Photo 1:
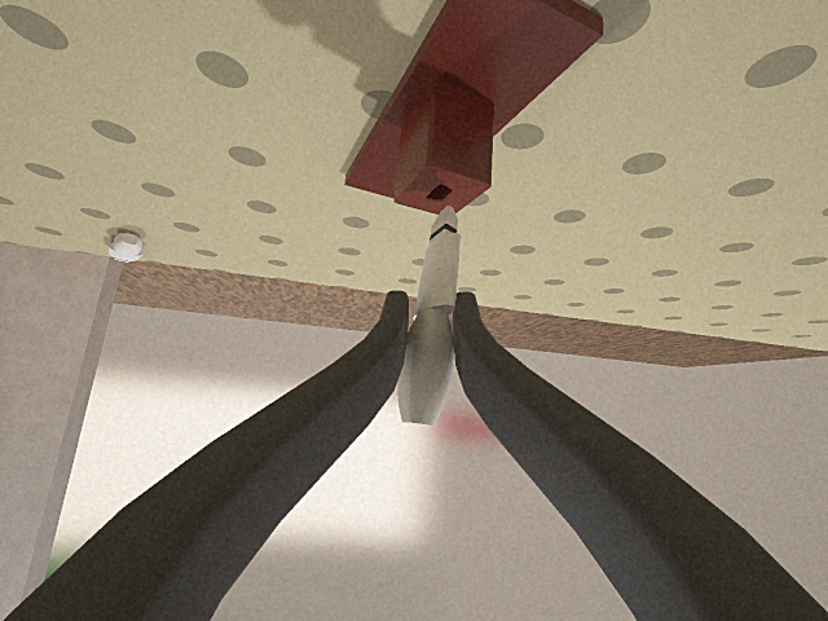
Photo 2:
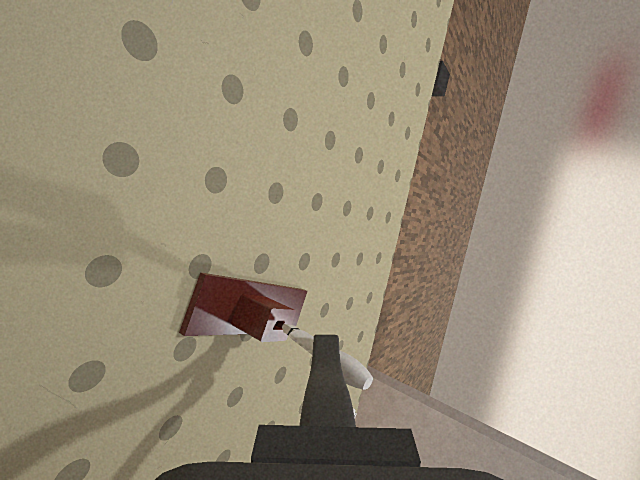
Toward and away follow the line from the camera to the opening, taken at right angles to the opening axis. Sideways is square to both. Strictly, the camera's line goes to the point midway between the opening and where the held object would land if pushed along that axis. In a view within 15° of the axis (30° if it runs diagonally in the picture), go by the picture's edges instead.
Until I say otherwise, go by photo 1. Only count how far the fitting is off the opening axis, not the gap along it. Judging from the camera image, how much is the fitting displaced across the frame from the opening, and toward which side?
2.4 mm toward the right
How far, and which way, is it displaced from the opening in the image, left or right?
2.4 mm right
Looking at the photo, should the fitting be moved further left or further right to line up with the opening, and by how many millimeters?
Further left, 2.4 mm
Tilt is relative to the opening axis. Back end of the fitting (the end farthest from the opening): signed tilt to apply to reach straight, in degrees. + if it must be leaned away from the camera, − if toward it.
5°
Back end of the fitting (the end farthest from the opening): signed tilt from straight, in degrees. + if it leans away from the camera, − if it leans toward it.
-5°
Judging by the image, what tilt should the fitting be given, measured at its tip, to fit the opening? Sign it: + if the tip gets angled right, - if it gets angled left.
-4°
